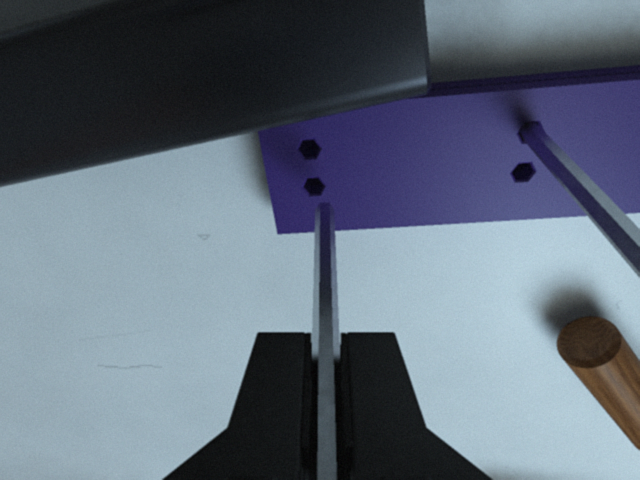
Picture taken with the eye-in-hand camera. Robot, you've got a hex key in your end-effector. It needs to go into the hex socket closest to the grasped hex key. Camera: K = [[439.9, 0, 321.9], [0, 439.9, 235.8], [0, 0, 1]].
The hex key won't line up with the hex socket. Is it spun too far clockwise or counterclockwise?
It's spun 6° too far clockwise.

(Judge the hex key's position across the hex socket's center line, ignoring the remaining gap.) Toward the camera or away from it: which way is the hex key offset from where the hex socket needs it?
Away

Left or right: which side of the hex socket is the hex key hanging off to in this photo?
right

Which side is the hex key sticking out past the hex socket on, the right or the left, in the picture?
right

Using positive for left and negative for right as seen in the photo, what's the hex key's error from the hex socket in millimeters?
-3.5 mm

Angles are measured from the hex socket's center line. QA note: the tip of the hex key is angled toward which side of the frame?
Left

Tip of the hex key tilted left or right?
Left
